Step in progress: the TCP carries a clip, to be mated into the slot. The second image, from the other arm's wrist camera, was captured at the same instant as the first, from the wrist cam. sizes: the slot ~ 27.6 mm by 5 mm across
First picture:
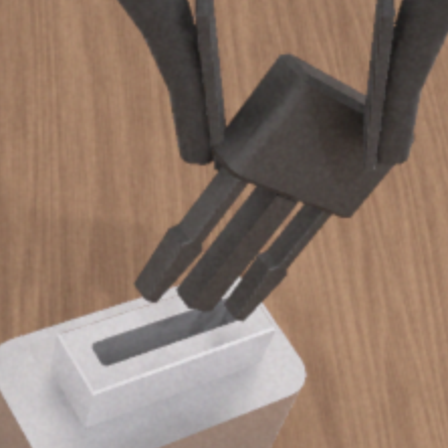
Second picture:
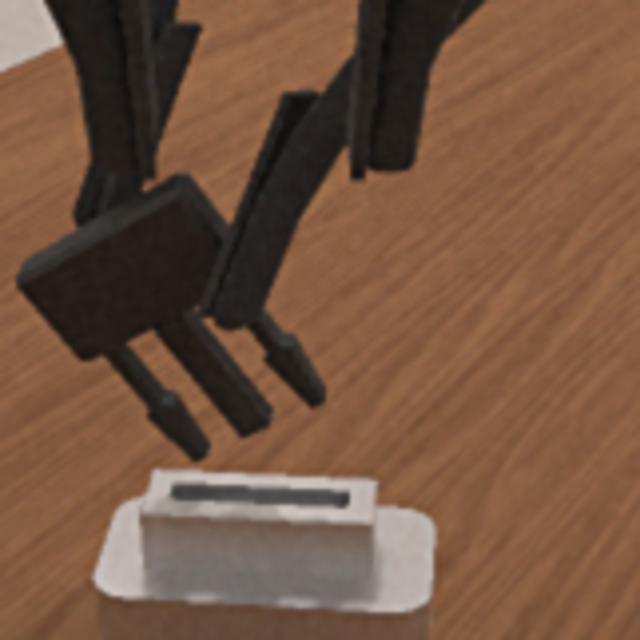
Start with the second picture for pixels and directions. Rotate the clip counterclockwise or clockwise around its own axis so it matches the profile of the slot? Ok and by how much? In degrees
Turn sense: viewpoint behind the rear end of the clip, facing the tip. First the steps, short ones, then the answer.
Across its tip, its midline runs from (195, 456) to (326, 395)
Matched to the slot, that would run from (194, 458) to (326, 392)
So it's rolled about 3° clockwise
=> 3° counterclockwise
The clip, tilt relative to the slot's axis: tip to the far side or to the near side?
Far side
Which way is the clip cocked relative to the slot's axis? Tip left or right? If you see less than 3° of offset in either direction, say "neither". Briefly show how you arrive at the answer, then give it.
Tip at (259, 426)
30 mm back along its center line: (141, 281)
If it were straight, that would be at (255, 244)
The difference has a component of 114.8 px left
At about 7.02 px/mm, that's 114.8 / 7.02 = 16.4 mm
Its rear end leans asin(16.4 / 30) = 33° that way, so its tip points right
=> Right
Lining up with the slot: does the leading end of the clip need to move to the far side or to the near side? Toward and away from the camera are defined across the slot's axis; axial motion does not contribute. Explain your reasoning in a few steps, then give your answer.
The second picture: tip at (259, 426), slot at (259, 495)
The first picture: tip at (191, 303), slot at (170, 330)
Let g be the gap along the axis, d the offset away from the second picture's camera, and s the offset to the right in the second picture
s ≈ 0.2 mm
In the second picture it looks 10.4 mm out along the axis: 0.84 g + 0.54 d = 10.4
In the first picture it looks 5.1 mm out along the axis: 0.61 g - 0.5 d - 0.61 s = 5.1
Solving: g = 10.7 mm, d = 2.6 mm
=> Near side
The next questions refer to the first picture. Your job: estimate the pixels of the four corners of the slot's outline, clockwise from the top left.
(89, 344), (232, 295), (246, 317), (103, 367)
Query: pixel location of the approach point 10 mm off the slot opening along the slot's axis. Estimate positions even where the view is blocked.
(182, 293)
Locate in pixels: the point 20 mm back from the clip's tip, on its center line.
(268, 206)
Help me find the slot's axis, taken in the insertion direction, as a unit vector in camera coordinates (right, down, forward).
[-0.27, 0.51, 0.81]
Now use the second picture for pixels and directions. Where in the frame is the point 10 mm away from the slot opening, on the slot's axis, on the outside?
(258, 439)
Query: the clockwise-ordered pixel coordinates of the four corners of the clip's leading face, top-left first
(197, 448), (327, 387), (324, 403), (193, 464)
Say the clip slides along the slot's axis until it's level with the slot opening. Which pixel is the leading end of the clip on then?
(260, 486)
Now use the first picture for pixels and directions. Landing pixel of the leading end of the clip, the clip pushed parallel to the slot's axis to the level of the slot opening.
(178, 342)
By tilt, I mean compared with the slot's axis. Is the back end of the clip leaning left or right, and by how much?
Right, 19°
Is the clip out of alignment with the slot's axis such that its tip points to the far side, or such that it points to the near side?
Near side
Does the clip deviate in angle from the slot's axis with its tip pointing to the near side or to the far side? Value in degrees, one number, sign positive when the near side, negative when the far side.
28
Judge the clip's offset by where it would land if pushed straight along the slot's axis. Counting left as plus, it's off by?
-1.9 mm
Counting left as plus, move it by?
1.9 mm
